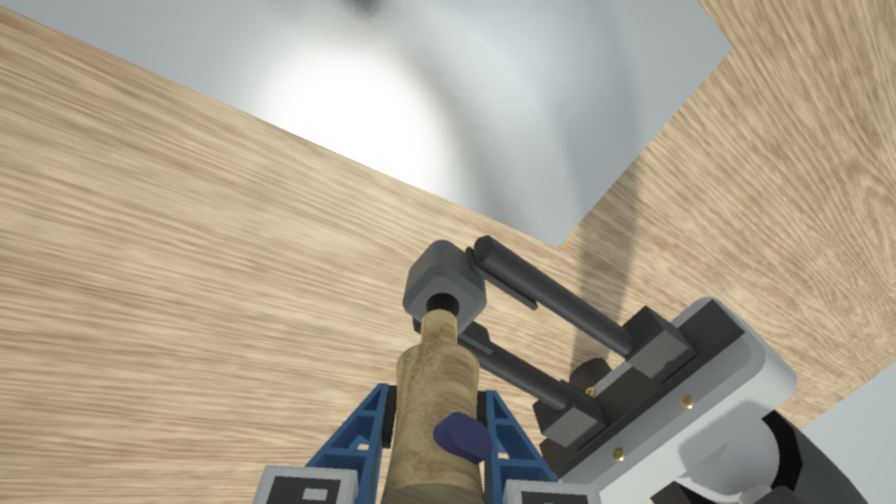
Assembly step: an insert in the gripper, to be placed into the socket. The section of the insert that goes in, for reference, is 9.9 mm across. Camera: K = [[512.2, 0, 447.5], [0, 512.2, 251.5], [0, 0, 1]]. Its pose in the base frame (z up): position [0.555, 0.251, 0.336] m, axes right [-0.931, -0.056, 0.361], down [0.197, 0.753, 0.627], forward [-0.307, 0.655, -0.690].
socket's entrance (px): [442, 307]
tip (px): [439, 321]
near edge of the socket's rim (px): [443, 292]
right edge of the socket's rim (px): [459, 308]
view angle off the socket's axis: 31.0°
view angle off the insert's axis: 45.4°
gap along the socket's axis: 10.1 mm
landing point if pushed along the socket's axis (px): [440, 303]
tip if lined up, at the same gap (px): [441, 325]
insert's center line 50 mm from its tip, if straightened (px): [429, 461]
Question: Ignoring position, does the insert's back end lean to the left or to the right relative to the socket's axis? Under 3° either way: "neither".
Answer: neither
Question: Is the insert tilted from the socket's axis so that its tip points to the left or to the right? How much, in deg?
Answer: left, 1.5°
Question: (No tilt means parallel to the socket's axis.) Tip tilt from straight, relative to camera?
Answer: 12.7° toward the camera.
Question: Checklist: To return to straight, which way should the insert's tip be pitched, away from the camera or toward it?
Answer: The tip should be pitched 12.7° away from the camera.
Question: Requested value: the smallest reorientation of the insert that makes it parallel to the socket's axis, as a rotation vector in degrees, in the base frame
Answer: [12, 1, -5]
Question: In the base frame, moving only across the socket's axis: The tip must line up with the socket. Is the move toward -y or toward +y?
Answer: +y
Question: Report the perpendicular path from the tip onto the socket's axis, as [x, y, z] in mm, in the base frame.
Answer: [-0.5, 1.2, 0.6]
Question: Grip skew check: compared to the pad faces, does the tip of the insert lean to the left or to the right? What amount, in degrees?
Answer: left, 1.4°
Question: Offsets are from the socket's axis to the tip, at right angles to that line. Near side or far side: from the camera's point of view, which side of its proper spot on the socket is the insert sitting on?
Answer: Near side
